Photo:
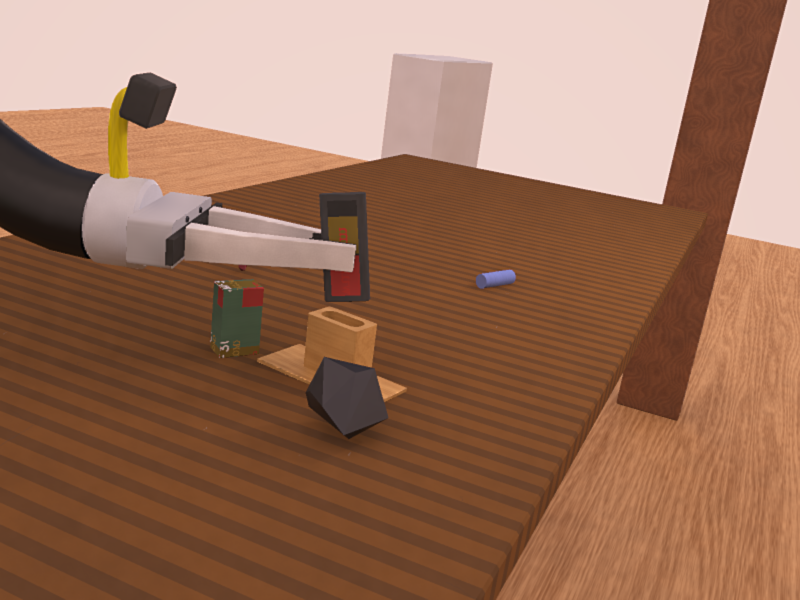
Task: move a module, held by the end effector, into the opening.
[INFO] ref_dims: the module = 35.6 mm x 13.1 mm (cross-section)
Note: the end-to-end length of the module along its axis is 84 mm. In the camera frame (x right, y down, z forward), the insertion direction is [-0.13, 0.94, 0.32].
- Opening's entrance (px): [342, 318]
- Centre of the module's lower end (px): [347, 300]
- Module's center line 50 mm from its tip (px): [344, 236]
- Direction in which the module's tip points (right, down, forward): [0.03, 0.98, 0.21]
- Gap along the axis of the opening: 22.3 mm
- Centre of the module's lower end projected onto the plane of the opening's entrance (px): [344, 326]
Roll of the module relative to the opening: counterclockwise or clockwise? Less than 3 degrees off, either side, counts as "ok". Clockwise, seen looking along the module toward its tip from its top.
Counterclockwise
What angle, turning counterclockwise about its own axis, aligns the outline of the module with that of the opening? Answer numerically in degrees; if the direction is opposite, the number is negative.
-31
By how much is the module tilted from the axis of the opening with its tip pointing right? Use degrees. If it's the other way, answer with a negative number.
9
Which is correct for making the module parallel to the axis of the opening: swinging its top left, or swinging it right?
Right
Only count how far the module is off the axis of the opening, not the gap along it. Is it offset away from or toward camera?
Toward
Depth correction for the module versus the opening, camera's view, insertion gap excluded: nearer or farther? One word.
farther
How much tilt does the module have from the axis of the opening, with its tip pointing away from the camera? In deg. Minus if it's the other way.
-7
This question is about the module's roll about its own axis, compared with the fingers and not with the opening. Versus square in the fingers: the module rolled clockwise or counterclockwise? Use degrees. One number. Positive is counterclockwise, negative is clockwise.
0
